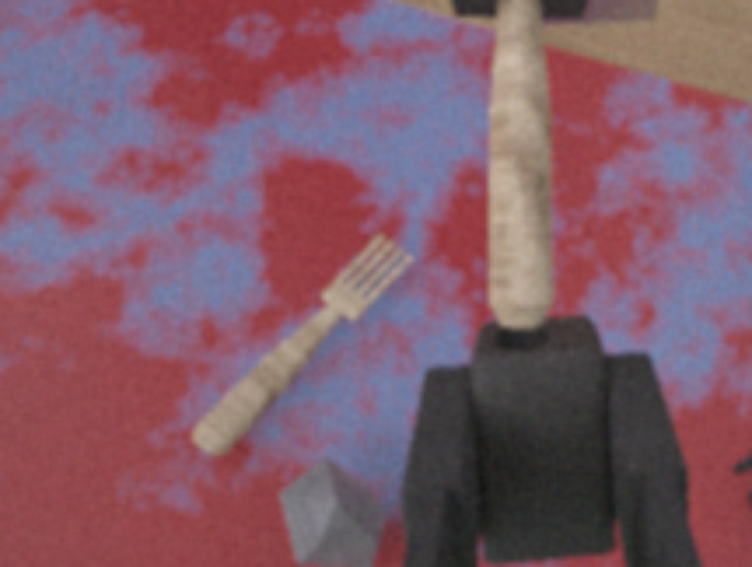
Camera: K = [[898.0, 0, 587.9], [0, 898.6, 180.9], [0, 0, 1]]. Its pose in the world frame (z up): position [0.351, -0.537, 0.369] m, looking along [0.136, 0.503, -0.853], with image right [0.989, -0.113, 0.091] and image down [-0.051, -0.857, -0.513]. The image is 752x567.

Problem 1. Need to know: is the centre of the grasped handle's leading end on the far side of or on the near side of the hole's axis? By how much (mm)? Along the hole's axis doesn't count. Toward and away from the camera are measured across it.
Unclear from this view: probably between 14.0 mm to the near side and 3.0 mm to the near side. I'd look again from closer, or from another side.

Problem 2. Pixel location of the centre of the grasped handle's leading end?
[520, 324]

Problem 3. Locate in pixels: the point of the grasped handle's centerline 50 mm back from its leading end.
[519, 53]

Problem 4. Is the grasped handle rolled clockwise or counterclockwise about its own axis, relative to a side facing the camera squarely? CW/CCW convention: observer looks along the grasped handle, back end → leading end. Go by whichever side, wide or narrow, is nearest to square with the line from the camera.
Counterclockwise

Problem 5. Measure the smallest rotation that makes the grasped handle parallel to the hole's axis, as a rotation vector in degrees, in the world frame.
[9, -2, 3]

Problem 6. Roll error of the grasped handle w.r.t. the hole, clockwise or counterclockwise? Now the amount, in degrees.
Counterclockwise, 20°

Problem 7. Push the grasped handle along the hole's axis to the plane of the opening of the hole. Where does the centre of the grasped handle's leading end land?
[521, 347]

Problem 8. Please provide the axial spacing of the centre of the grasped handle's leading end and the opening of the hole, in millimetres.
4.2 mm

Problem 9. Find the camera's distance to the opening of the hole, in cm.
17.4 cm

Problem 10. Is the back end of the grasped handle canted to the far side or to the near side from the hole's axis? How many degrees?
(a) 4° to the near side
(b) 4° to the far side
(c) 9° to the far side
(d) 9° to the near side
c

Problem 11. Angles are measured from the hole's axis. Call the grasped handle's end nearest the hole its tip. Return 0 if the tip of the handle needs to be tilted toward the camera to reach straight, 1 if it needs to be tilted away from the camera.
1

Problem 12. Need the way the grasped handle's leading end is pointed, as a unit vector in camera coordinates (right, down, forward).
[0.01, 1.00, -0.08]

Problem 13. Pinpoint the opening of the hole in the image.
[521, 337]

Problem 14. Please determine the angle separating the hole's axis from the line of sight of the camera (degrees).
75°

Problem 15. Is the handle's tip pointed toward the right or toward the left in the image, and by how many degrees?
Toward the left, 3°

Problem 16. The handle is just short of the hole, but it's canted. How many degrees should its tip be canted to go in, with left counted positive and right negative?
-3°
